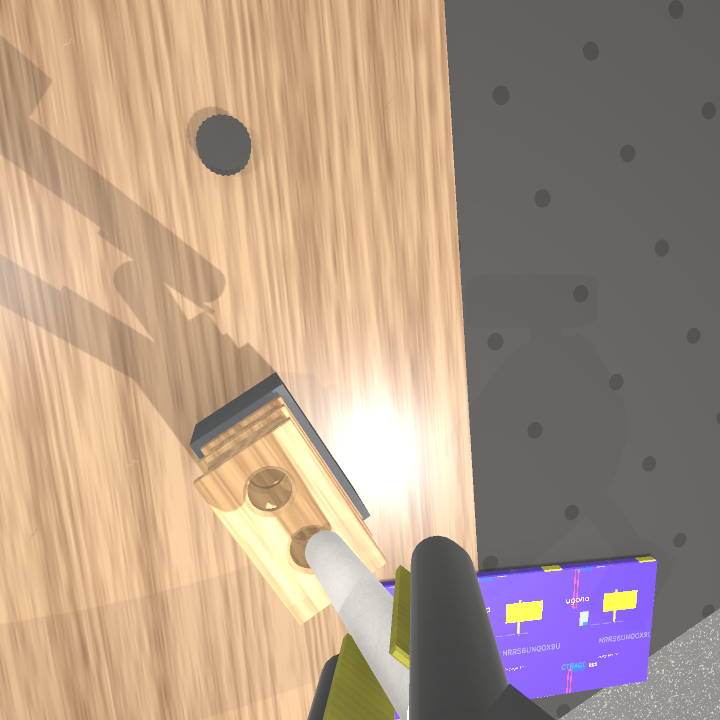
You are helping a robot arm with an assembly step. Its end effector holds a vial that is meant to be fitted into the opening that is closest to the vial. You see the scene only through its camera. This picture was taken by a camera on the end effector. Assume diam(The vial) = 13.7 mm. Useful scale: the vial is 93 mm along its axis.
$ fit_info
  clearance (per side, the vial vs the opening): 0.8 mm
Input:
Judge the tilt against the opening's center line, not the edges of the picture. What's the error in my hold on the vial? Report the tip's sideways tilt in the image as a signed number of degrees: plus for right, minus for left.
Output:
-6°

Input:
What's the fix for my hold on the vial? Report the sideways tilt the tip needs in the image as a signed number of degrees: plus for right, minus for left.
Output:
6°

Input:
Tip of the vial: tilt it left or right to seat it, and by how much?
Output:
Right by 6°

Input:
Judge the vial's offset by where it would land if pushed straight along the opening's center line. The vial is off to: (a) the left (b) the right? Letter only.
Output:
b

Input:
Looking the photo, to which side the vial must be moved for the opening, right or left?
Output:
Left

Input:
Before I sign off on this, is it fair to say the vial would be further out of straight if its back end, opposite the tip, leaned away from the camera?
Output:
No

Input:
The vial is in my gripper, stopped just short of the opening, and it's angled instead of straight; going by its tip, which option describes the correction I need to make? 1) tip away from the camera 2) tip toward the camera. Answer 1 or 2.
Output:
2

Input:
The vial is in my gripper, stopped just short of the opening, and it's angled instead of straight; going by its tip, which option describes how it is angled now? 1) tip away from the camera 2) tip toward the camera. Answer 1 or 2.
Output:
1

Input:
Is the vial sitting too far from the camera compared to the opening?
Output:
No

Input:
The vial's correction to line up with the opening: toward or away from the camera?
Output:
Away

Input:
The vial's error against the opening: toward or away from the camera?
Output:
Toward
